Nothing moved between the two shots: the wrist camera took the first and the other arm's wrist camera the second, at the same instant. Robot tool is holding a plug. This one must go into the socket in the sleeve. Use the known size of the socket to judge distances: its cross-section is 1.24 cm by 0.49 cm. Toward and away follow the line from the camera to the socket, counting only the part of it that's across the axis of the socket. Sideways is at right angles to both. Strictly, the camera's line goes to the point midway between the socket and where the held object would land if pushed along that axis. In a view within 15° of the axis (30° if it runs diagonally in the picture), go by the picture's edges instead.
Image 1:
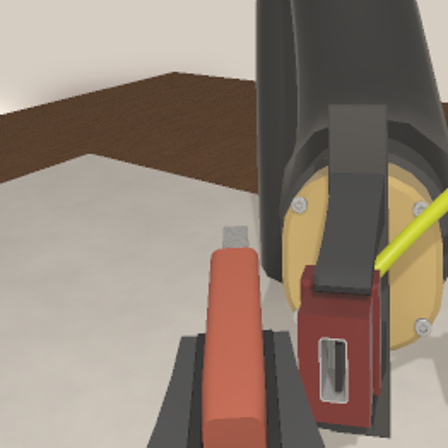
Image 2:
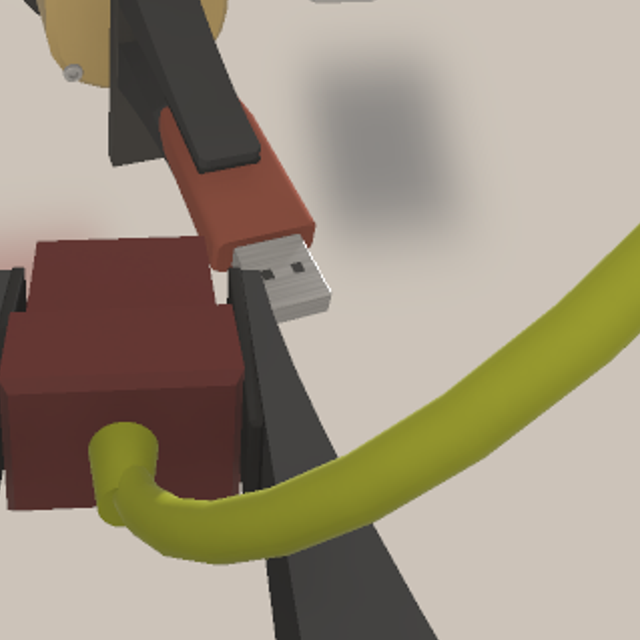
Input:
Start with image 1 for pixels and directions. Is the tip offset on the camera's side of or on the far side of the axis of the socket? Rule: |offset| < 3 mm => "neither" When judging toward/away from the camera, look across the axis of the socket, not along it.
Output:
camera's side
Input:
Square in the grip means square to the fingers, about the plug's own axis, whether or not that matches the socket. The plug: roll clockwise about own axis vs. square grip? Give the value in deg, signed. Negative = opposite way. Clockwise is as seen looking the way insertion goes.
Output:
0
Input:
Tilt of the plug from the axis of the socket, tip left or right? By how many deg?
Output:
left, 18 degrees
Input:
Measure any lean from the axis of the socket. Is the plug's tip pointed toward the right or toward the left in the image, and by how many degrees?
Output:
Toward the left, 18°
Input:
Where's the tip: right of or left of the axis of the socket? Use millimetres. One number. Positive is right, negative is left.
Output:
-25
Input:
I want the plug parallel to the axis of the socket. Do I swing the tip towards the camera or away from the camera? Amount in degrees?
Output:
away, 8 degrees
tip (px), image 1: (237, 253)
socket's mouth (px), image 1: (333, 370)
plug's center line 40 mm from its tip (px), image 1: (236, 434)
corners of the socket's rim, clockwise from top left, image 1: (320, 339), (345, 341), (346, 402), (321, 399)
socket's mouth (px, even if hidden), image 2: (121, 284)
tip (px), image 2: (296, 311)
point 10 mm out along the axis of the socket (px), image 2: (121, 235)
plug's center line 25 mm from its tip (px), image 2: (237, 190)
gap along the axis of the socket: 12 mm
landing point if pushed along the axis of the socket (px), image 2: (315, 374)
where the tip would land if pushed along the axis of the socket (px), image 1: (251, 233)
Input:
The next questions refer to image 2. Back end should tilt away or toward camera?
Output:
away
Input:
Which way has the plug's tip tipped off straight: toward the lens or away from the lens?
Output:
Away from the lens, by 16°.
